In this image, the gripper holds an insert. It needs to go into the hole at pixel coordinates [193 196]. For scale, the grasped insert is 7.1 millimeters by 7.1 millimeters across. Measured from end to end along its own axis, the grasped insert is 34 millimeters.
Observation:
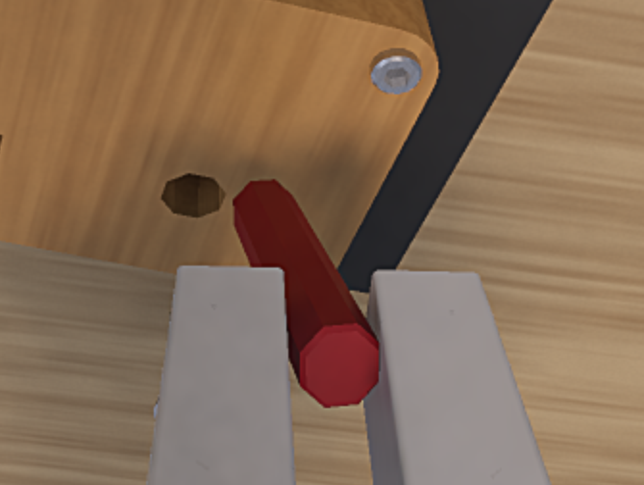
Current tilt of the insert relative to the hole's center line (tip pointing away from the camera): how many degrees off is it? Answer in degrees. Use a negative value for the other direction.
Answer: 28
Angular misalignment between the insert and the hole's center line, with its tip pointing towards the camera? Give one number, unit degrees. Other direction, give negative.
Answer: -28
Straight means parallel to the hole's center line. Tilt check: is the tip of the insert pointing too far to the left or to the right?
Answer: left
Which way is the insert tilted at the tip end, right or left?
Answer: Left
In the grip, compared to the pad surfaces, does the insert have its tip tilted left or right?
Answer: Left
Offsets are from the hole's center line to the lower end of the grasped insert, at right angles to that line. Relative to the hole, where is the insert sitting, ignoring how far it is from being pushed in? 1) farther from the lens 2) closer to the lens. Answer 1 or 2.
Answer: 2
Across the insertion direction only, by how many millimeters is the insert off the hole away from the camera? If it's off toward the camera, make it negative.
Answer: -7.8 mm
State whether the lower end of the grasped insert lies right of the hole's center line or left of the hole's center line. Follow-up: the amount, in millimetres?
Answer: Right, 8.4 mm
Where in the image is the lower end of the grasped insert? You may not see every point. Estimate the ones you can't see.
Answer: (262, 208)
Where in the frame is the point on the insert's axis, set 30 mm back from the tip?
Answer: (330, 345)
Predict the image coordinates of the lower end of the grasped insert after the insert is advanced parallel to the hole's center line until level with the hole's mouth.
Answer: (260, 153)
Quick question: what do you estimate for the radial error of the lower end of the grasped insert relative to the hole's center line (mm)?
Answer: 11.5 mm
